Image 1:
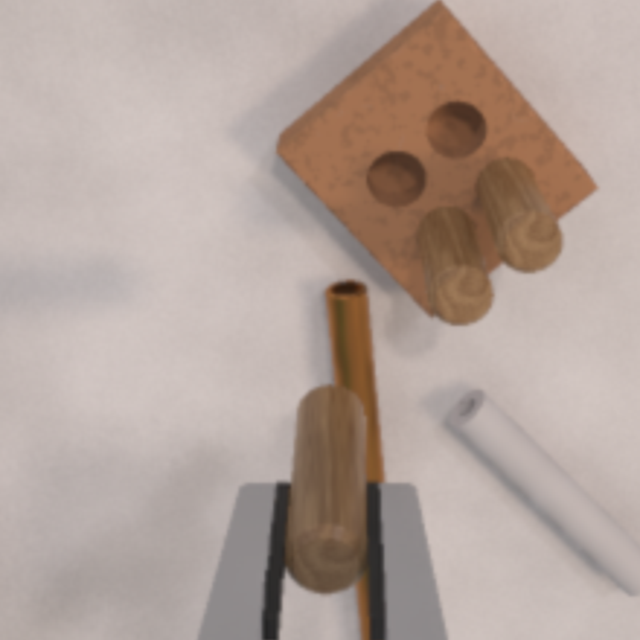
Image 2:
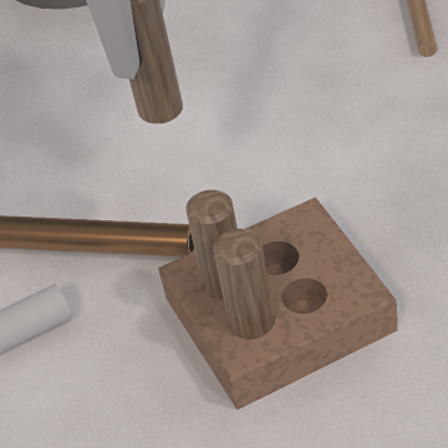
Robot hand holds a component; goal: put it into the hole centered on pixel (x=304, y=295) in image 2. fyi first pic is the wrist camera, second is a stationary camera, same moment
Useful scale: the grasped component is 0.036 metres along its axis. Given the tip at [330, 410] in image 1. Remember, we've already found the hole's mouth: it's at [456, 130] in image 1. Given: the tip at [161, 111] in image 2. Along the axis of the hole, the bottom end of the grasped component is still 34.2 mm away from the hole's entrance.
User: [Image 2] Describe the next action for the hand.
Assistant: Shift the component 25.0 mm right and 34.3 mm to the near side. Then push it straight in.
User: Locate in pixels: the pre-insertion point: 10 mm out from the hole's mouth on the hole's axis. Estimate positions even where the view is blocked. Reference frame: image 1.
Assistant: [462, 146]
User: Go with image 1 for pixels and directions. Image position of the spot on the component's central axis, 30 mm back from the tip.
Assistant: [326, 534]
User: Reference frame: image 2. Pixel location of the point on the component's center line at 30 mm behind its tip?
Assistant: [136, 8]
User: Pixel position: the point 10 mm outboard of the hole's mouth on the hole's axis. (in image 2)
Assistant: [300, 268]
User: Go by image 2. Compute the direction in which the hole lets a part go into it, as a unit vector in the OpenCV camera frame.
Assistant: [0.03, 0.63, 0.78]
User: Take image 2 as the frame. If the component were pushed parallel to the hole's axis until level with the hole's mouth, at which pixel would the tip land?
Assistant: [184, 211]
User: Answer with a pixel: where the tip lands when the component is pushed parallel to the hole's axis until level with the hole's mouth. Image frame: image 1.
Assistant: [333, 313]
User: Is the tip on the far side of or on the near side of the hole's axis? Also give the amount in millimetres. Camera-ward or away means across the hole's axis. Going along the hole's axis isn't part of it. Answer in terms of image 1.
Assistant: far side, 33.4 mm
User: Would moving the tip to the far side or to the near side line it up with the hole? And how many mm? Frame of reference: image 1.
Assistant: near side, 33.4 mm
